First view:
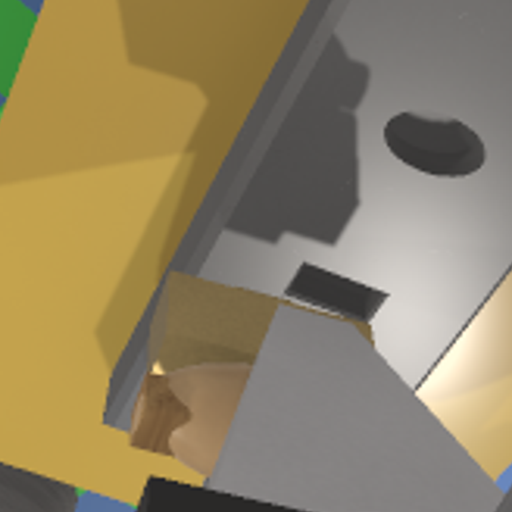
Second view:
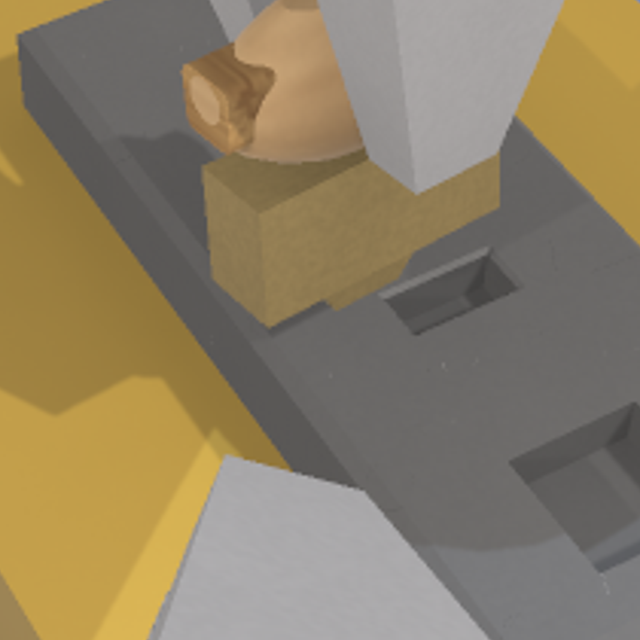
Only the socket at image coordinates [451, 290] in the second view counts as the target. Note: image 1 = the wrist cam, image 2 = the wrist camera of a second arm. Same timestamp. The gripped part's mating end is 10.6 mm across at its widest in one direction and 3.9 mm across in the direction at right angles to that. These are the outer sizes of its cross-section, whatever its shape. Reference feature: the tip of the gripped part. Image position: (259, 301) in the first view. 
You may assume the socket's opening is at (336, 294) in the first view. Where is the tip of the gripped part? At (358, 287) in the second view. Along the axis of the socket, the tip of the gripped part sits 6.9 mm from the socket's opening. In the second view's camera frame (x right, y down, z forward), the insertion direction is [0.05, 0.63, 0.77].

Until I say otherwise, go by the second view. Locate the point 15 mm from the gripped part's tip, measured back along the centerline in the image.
(353, 160)

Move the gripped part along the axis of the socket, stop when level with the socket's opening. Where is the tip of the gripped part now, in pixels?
(355, 335)

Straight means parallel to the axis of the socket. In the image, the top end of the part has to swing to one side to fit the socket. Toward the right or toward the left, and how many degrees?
Toward the right, 5°

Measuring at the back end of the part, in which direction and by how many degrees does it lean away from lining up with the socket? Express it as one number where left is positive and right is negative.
+5°

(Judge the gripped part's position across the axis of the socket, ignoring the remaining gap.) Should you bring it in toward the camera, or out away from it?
Out away from it

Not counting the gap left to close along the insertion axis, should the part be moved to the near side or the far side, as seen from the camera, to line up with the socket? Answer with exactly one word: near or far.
far

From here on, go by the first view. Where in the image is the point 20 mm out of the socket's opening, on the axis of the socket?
(338, 400)

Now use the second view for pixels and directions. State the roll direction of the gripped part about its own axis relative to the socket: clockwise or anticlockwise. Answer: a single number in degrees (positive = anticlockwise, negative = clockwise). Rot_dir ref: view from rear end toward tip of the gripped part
5

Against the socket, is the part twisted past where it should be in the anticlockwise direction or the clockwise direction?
anticlockwise

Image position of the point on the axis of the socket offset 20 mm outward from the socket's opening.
(469, 143)

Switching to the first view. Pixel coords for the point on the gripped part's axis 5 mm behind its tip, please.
(260, 323)

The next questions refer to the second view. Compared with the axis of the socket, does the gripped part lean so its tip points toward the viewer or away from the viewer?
toward

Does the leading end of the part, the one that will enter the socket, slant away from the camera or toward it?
toward

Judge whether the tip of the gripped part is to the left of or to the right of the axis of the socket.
left

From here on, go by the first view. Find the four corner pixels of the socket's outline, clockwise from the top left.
(305, 265), (384, 295), (365, 321), (287, 292)

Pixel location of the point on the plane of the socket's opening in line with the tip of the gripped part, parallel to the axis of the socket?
(261, 267)
